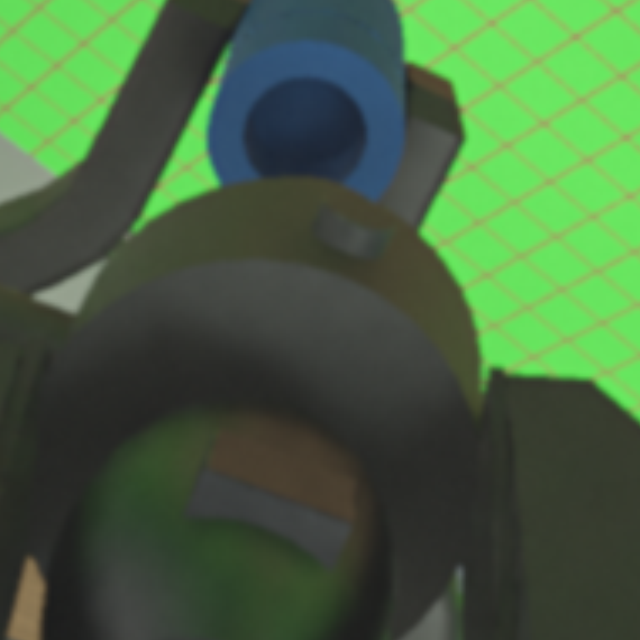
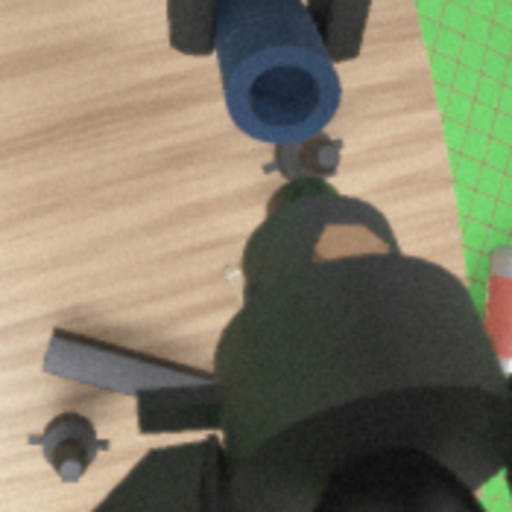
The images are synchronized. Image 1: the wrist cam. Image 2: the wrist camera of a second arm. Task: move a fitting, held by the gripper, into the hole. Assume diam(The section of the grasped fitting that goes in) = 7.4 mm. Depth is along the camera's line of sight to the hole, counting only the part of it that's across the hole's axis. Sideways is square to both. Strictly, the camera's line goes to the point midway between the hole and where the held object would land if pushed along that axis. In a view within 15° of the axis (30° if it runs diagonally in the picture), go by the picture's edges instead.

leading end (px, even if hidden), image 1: [308, 249]
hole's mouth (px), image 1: [305, 136]
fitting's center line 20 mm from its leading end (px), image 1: [270, 402]
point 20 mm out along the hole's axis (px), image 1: [287, 246]
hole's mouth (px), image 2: [284, 97]
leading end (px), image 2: [303, 206]
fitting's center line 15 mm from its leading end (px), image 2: [341, 329]
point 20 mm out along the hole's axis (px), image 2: [317, 209]
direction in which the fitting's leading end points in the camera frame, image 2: [-0.04, -0.78, 0.62]
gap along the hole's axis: 19.5 mm
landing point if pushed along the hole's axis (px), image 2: [273, 97]
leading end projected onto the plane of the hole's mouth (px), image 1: [323, 141]
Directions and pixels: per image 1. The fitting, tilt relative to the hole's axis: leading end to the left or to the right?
right
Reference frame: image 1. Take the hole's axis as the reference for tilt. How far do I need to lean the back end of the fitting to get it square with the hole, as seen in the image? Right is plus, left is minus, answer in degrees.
2.5°
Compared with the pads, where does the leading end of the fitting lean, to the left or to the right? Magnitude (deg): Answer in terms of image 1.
3.3 degrees right
